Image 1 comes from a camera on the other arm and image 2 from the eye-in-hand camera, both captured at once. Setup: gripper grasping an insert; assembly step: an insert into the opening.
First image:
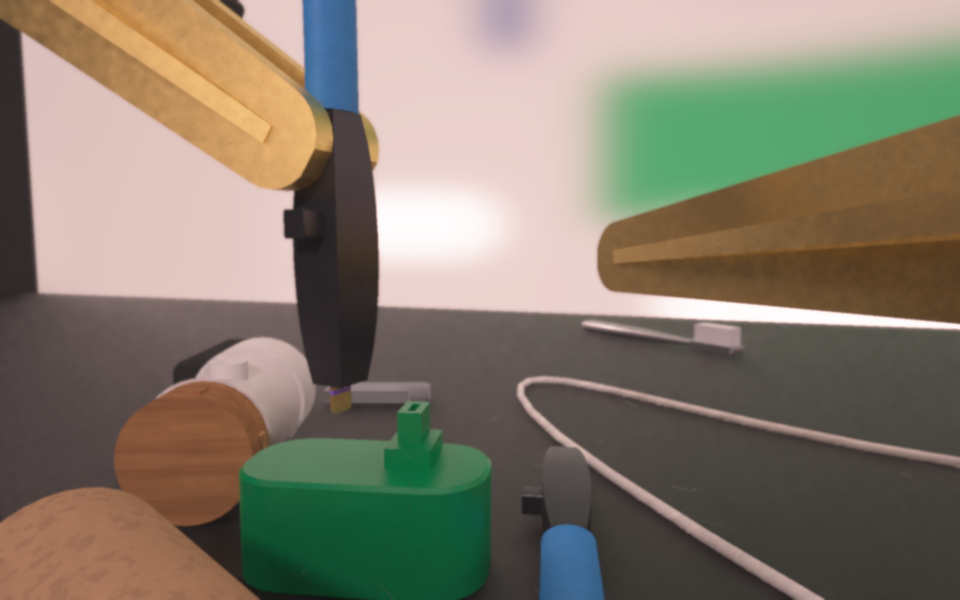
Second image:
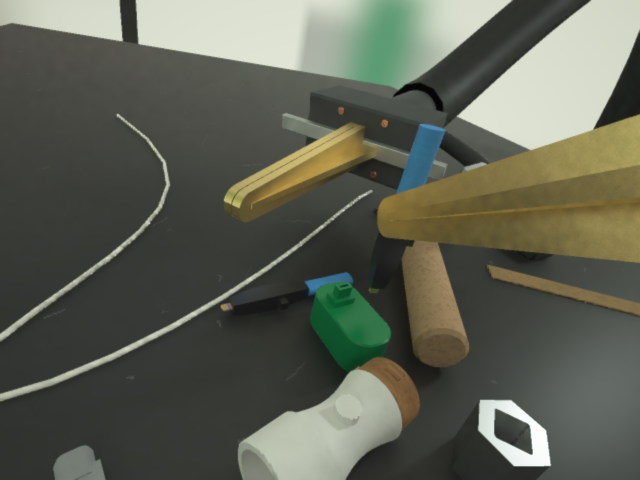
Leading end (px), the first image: (341, 411)
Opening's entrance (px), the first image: (414, 407)
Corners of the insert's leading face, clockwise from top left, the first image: (332, 413), (346, 408), (349, 408), (335, 413)
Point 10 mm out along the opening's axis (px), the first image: (413, 352)
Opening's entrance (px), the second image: (344, 285)
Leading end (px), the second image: (373, 292)
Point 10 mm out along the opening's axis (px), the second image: (348, 269)
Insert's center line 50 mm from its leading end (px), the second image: (406, 199)
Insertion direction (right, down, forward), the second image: [-0.19, 0.84, 0.51]
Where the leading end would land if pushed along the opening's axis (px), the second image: (372, 295)
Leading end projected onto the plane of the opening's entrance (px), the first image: (341, 420)
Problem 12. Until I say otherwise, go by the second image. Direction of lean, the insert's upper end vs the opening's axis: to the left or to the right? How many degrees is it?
0°
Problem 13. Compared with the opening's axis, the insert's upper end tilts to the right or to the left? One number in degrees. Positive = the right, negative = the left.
0
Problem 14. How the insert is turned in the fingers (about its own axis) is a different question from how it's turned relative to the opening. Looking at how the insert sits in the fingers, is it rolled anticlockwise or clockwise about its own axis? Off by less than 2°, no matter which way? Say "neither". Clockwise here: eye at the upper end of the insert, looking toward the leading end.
Clockwise
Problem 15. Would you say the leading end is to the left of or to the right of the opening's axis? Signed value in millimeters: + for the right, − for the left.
14.2
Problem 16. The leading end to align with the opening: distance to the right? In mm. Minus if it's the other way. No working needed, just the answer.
-14.2
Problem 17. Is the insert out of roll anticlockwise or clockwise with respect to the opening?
Clockwise
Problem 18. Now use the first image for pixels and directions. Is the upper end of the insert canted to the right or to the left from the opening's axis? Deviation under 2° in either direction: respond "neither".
neither
